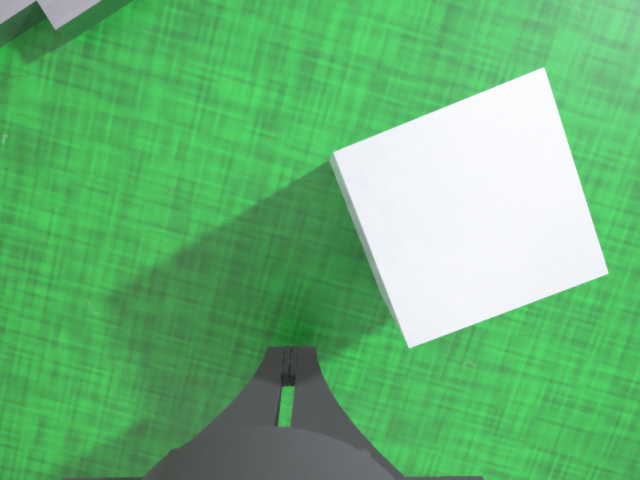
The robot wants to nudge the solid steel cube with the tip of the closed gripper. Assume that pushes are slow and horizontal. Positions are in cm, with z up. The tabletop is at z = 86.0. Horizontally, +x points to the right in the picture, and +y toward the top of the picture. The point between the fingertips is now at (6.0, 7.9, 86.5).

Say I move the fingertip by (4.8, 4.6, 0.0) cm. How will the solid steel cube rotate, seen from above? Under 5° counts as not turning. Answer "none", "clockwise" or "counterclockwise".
counterclockwise
